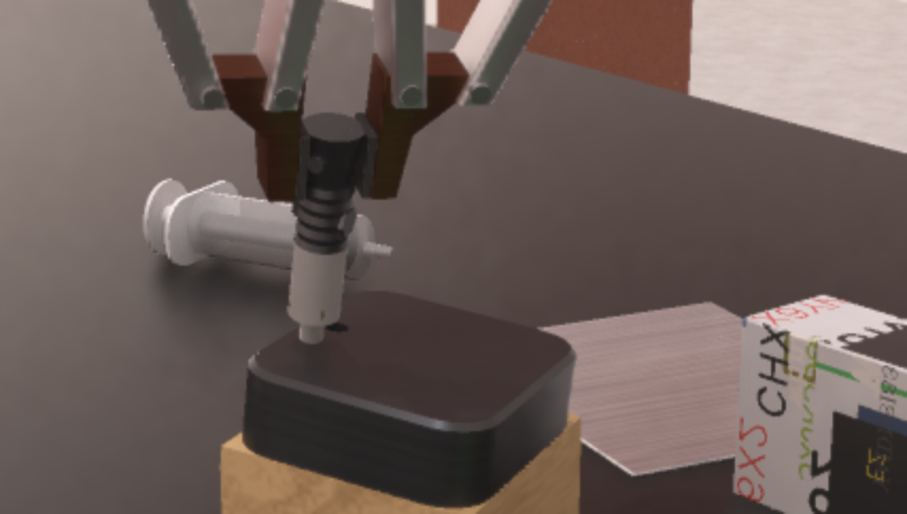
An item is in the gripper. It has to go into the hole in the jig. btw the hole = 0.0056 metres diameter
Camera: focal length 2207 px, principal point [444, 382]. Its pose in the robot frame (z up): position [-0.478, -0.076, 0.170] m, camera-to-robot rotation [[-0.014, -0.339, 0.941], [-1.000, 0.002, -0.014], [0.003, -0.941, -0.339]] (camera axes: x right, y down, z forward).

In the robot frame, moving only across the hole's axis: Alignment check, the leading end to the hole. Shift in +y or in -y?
-y

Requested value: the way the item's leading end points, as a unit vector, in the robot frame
[0.22, 0.12, -0.97]

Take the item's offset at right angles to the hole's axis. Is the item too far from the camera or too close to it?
Too close to the camera, by 9.3 mm.

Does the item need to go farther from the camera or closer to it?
Farther from the camera, by 9.3 mm.

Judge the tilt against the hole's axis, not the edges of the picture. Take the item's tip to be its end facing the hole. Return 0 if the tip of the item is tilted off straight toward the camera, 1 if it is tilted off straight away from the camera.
1

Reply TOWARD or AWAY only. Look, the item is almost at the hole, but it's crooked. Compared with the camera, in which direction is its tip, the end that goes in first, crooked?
AWAY

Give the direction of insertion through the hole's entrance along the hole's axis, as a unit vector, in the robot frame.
[0.05, 0.11, -0.99]

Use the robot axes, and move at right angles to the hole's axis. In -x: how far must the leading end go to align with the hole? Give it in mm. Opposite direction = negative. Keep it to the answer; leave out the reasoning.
-9.3

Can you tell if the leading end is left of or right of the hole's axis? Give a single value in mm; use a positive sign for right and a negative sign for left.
-5.5

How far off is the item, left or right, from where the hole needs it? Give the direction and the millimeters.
5.5 mm left

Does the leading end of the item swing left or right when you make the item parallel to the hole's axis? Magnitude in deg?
right, 0.7 deg

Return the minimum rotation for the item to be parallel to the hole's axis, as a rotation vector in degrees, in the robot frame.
[-1, 10, 1]

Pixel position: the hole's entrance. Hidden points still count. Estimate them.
[336, 327]

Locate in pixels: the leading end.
[311, 337]

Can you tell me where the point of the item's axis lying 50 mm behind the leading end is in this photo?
[332, 136]

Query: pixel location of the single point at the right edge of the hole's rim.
[349, 328]

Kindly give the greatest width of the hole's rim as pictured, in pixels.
25 px

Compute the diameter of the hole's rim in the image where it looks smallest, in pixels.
9 px

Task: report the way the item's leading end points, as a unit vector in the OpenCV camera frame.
[-0.12, 0.84, 0.53]

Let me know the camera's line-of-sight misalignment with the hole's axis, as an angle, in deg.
68.7 deg

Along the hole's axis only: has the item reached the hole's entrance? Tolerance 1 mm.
yes

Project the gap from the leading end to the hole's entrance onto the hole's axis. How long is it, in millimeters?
0.5 mm

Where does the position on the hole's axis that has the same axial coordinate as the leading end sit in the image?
[336, 325]

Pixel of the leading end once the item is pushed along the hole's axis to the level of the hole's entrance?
[311, 340]
